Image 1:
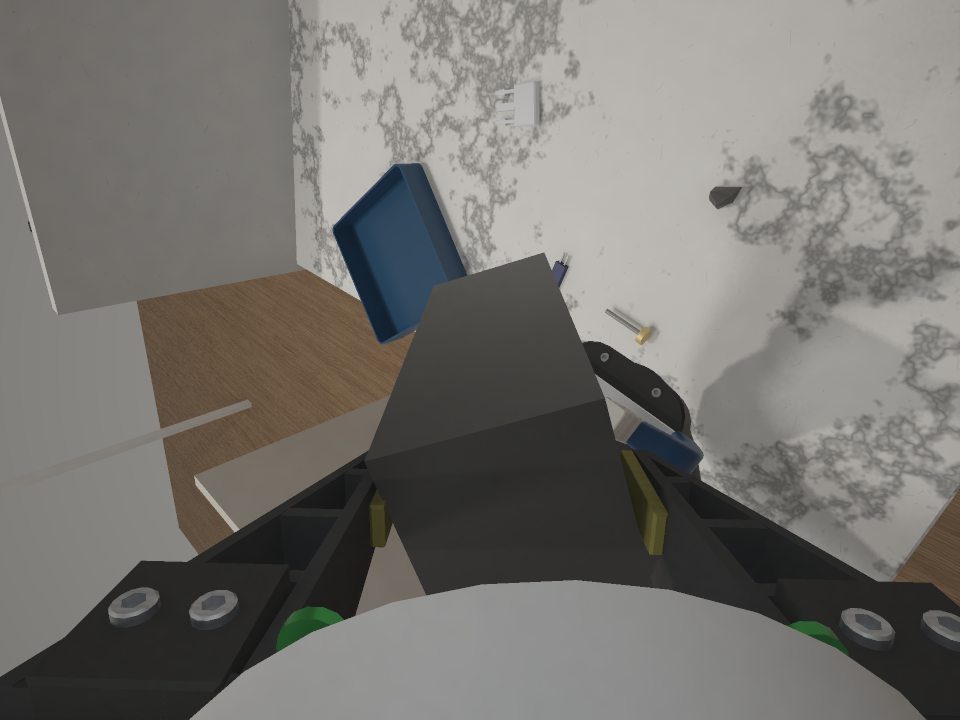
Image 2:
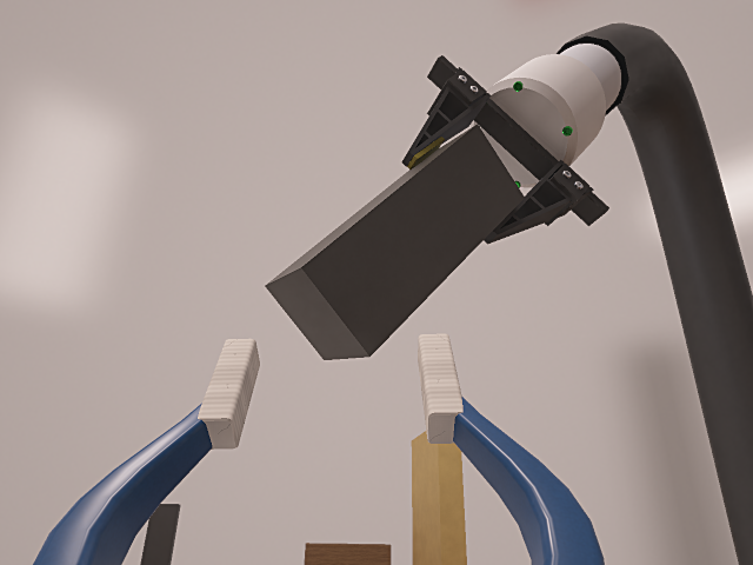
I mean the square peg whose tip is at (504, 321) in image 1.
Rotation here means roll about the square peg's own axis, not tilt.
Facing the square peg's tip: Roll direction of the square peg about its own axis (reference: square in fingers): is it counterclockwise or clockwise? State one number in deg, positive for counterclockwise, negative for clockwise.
-18

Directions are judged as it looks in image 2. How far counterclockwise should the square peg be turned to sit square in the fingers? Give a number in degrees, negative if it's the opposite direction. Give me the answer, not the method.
18

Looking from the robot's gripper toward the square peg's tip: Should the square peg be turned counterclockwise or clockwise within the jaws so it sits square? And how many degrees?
18 degrees clockwise
